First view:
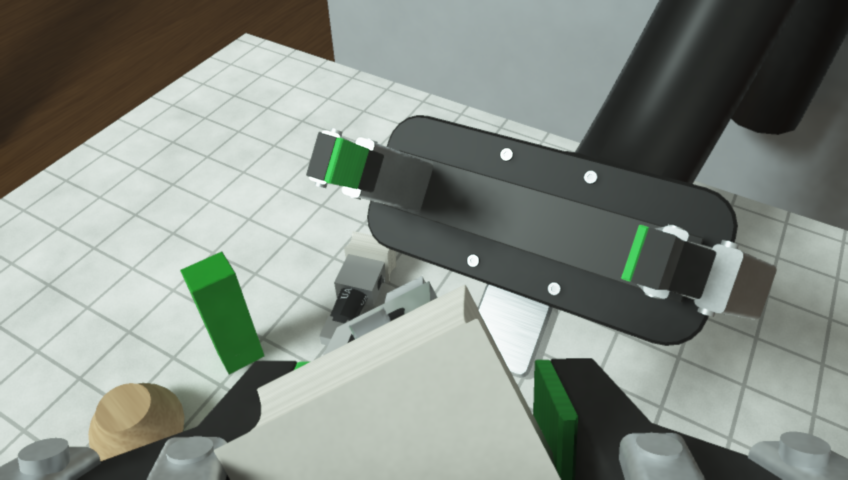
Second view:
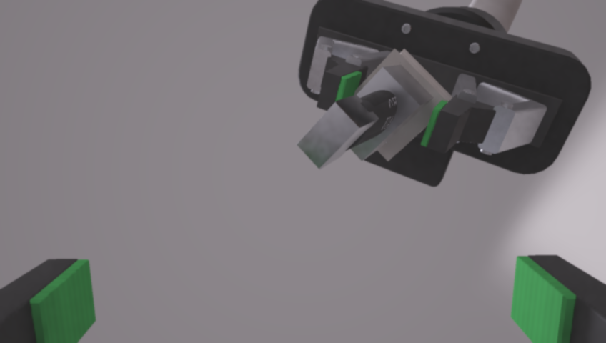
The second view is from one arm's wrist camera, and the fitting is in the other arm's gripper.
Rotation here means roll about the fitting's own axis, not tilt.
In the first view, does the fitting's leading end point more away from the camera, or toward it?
away
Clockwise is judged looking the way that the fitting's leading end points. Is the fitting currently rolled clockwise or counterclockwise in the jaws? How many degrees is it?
27° counterclockwise
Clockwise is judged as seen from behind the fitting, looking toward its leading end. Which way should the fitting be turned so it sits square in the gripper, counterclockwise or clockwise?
clockwise
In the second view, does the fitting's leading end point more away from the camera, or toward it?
toward
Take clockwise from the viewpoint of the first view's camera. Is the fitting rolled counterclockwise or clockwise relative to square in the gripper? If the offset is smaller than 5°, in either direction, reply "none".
counterclockwise
